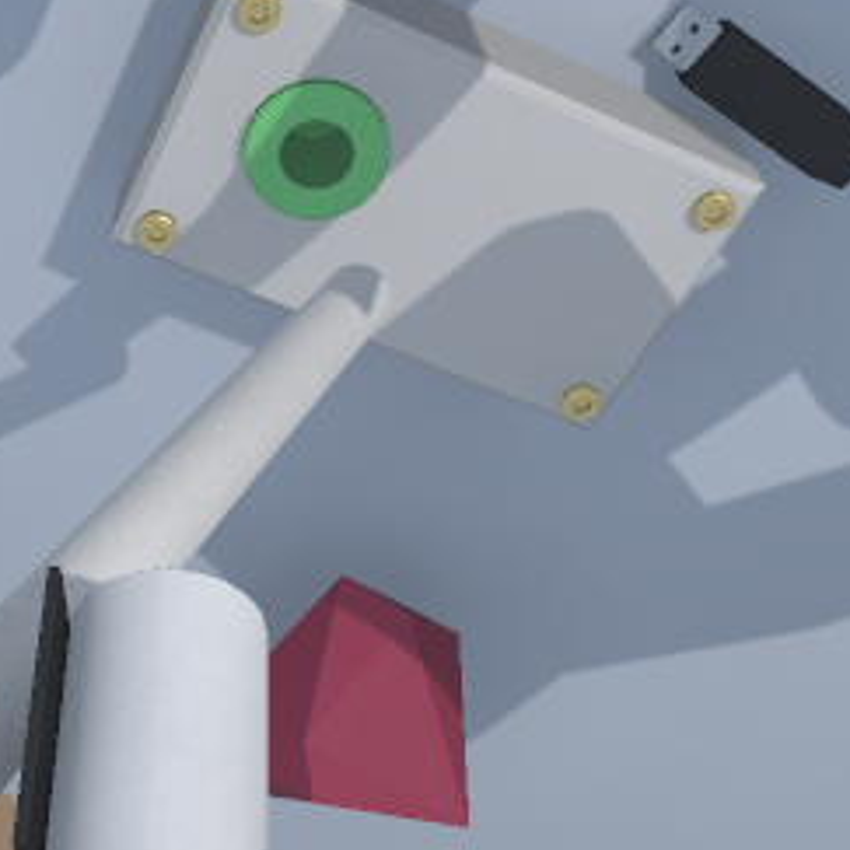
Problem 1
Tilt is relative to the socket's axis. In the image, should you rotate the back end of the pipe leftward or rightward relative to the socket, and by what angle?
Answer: Rightward, 15°

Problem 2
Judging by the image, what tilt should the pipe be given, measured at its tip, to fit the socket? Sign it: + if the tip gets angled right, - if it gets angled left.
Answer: -15°

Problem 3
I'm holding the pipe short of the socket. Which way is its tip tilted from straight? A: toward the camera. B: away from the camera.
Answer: B

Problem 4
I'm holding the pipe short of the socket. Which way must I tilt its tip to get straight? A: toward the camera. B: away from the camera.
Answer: A

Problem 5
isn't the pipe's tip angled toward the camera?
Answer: no

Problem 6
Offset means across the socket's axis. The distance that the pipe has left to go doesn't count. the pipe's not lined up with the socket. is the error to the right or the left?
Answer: to the right

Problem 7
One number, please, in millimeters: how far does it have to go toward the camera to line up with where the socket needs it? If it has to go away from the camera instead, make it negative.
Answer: +5.6 mm

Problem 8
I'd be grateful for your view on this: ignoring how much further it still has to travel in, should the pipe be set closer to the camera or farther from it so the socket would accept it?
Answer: closer

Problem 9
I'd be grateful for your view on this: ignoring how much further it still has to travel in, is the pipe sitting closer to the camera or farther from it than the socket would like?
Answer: farther
